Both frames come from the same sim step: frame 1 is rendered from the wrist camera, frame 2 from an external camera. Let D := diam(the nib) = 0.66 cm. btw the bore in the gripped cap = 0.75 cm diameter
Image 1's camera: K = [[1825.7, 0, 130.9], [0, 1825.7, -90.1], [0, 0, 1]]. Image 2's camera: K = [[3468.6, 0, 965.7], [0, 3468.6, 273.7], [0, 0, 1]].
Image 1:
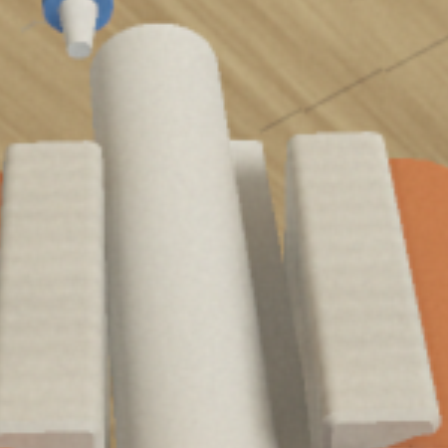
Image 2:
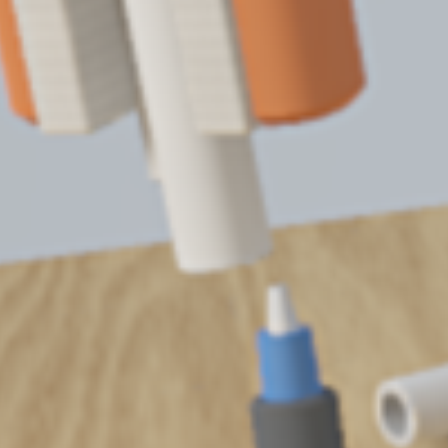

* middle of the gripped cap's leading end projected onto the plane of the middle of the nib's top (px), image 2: (231, 288)
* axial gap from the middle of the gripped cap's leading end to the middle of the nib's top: 3 mm
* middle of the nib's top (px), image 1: (79, 49)
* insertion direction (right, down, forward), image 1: [-0.05, -0.64, 0.76]
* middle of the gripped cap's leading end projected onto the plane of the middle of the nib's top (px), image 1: (151, 42)
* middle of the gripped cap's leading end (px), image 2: (227, 259)
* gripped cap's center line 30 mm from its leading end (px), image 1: (186, 359)
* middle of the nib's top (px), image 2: (278, 287)
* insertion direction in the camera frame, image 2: [0.09, 0.98, 0.19]
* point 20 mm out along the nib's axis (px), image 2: (254, 108)
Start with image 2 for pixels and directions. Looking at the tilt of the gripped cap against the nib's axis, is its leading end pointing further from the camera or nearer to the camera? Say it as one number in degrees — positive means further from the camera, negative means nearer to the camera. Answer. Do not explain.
2.8
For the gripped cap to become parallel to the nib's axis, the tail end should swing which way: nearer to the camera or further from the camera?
further
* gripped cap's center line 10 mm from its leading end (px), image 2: (209, 172)
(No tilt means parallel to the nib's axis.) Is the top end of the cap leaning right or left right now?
Left
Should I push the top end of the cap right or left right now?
Right
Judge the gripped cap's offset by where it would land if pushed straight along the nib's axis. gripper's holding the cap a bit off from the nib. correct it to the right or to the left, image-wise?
to the right
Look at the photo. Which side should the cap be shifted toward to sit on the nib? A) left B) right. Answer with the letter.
B
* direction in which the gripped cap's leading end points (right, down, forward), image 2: [0.14, 0.96, 0.25]
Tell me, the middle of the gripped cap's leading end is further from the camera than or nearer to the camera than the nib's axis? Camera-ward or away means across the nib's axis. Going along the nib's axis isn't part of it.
further
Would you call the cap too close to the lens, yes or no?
No
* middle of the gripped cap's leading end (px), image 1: (153, 70)
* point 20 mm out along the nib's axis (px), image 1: (87, 238)
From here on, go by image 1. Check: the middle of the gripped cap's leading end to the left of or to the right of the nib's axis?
right
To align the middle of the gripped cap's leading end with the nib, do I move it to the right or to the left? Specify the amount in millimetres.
left, 6 mm
